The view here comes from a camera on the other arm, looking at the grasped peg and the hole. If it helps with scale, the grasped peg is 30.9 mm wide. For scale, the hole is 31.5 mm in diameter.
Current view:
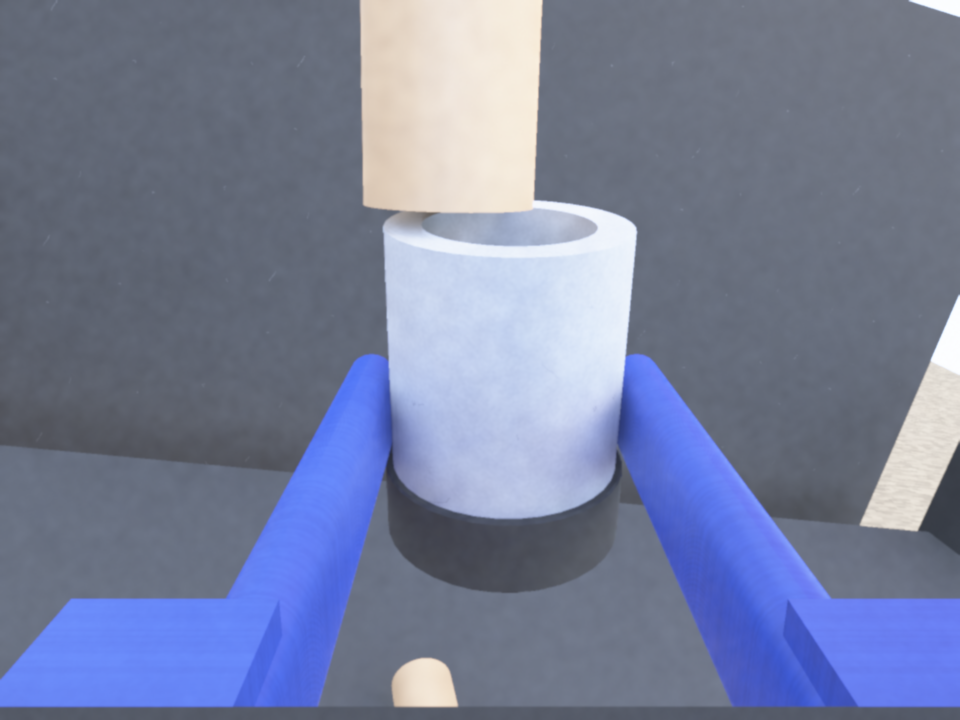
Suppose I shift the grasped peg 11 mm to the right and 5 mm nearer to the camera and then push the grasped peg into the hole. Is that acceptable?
Not yet. Swing the grasped peg's back end 8 degrees nearer to the camera, pivoting on its leading end. Then make that move, and slide it straight in.
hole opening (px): (509, 224)
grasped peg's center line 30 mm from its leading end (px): (451, 29)
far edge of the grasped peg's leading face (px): (451, 200)
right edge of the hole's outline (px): (597, 225)
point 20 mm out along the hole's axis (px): (512, 106)
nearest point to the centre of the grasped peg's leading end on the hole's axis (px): (509, 211)
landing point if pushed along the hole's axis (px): (448, 218)
